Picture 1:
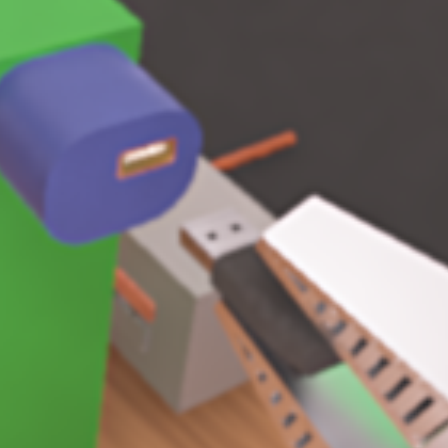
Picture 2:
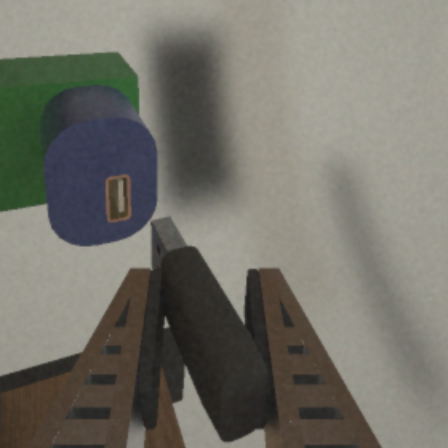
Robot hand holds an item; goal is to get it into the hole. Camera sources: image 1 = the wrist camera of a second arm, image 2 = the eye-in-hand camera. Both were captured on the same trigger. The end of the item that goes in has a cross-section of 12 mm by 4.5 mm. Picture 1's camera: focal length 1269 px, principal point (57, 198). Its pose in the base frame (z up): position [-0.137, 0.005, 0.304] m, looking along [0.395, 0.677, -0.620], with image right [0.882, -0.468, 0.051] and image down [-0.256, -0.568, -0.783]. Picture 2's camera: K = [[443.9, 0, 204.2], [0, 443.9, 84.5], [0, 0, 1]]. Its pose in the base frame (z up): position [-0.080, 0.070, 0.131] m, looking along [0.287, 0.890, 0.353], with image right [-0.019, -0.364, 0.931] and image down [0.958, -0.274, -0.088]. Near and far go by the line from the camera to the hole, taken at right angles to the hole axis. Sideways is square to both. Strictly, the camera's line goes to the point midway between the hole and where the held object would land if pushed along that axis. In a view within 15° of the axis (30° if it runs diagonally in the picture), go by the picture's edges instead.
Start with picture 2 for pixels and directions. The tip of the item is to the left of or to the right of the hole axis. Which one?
right

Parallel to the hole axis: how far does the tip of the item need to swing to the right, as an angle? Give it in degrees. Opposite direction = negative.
2

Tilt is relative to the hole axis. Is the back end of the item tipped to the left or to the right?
right

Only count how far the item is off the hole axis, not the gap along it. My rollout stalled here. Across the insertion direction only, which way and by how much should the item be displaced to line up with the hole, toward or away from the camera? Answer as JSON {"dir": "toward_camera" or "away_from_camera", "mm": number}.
{"dir": "away_from_camera", "mm": 3.3}

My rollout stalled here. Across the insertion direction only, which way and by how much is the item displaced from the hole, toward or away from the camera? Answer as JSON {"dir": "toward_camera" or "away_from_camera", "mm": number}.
{"dir": "toward_camera", "mm": 3.3}
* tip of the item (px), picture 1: (205, 224)
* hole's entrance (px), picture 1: (147, 158)
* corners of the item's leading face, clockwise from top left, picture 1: (179, 223), (232, 206), (229, 225), (177, 242)
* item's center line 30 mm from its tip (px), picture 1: (304, 320)
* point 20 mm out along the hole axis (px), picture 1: (201, 213)
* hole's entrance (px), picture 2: (118, 198)
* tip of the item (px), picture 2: (160, 241)
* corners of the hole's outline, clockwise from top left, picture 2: (108, 179), (126, 176), (128, 216), (110, 220)
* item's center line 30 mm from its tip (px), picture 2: (217, 353)
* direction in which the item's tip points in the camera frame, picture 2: [-0.39, -0.29, 0.87]
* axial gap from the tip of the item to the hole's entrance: 27.1 mm
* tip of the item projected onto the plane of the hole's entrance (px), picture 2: (133, 180)
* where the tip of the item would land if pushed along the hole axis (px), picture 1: (129, 147)

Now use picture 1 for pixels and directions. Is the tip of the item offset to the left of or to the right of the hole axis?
left

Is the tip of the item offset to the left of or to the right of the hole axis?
left
